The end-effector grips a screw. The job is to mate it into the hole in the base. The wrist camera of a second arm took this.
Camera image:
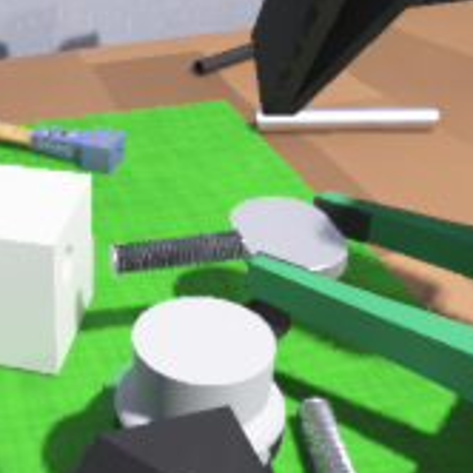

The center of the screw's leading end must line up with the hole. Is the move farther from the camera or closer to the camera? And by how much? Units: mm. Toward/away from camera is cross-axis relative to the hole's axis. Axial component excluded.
Unclear from this view: somewhere between 11.0 mm closer and 2.0 mm farther. A closer look or another angle would help.

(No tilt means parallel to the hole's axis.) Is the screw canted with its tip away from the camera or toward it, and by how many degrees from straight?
Tip toward the camera, 21°

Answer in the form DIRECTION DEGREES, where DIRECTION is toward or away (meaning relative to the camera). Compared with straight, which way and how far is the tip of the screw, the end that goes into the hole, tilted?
toward 21

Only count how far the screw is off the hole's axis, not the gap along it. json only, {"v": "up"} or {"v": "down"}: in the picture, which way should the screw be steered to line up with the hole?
{"v": "down"}

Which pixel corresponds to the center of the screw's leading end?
(112, 260)

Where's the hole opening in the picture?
(67, 263)

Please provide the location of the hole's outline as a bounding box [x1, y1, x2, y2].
[62, 244, 72, 281]

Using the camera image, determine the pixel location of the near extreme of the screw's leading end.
(114, 258)

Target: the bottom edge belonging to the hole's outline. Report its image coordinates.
(64, 281)

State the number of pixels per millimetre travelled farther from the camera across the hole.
1.0

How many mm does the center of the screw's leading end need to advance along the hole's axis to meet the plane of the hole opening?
10.8 mm

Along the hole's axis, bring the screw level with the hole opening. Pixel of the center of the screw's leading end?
(69, 254)
